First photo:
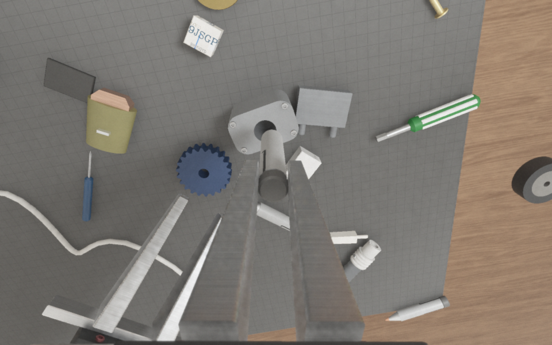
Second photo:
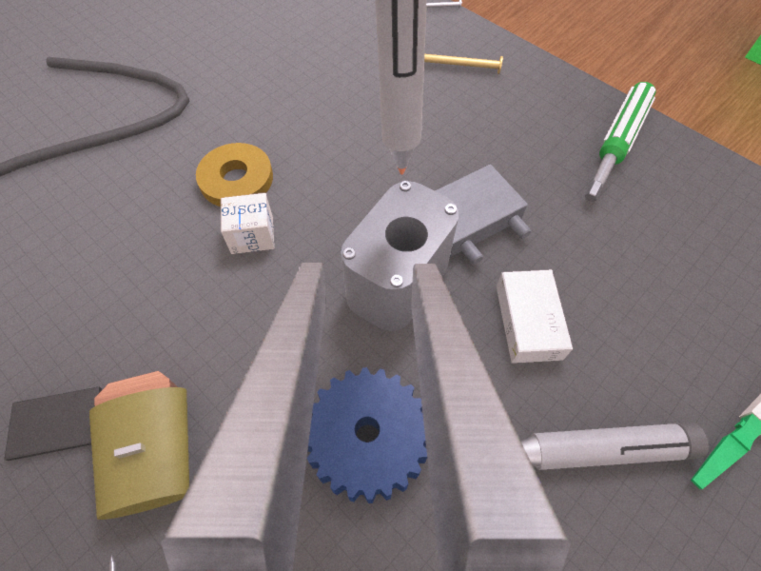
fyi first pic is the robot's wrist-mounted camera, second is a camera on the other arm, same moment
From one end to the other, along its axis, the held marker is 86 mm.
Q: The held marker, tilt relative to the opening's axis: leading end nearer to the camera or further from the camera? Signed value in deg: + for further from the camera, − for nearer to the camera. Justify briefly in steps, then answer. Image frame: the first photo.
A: Leading end at (271, 130)
50 mm back along its center line: (272, 158)
If it were straight, that would be at (275, 160)
The difference has a component of 2.0 px nearer to the camera
At about 1.6 px/mm, that's 2.0 / 1.6 = 1.2 mm
Its rear end leans asin(1.2 / 50) = 1° that way, so its leading end points further from the camera
So: 1
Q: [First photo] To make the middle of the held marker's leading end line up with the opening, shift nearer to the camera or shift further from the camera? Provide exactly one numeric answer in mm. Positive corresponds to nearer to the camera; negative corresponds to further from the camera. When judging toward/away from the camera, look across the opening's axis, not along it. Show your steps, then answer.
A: The first photo: leading end at (271, 130), opening at (265, 131)
The second photo: leading end at (401, 173), opening at (406, 233)
Let g be the gap along the axis, d the offset away from the first photo's camera, and s the offset to the right in the first photo
s ≈ 4.9 mm
In the first photo it looks 0.0 mm out along the axis: 0.34 g + 0.94 d - 0.03 s = 0.0
In the second photo it looks 23.4 mm out along the axis: 0.58 g - 0.55 d + 0.61 s = 23.4
Solving: g = 26.3 mm, d = -9.4 mm
So: -9.4
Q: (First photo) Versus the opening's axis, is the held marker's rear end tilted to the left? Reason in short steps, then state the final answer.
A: Leading end at (271, 130)
50 mm back along its center line: (272, 158)
If it were straight, that would be at (275, 160)
The difference has a component of 3.3 px to the left
At about 1.76 px/mm, that's 3.3 / 1.76 = 1.9 mm
Its rear end leans asin(1.9 / 50) = 2° that way, so its leading end points to the right
So: Yes
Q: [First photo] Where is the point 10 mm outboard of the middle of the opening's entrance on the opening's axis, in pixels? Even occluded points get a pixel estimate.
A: (265, 135)
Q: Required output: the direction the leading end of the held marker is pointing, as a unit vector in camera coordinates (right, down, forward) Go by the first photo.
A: [-0.02, -0.44, 0.90]
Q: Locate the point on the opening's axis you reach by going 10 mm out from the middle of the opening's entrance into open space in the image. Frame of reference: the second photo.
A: (407, 219)
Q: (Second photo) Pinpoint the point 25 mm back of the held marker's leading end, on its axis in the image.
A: (401, 124)
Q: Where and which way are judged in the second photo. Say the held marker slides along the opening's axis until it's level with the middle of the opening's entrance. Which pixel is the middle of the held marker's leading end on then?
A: (399, 214)
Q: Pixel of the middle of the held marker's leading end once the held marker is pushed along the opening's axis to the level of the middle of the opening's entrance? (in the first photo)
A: (269, 119)
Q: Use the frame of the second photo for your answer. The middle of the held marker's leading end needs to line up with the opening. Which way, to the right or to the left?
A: Right
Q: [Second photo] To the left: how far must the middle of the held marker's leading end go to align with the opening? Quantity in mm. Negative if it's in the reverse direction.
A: -3.6
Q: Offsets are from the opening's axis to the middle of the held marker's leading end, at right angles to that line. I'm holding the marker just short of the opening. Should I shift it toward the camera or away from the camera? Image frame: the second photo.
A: I should shift it toward the camera.
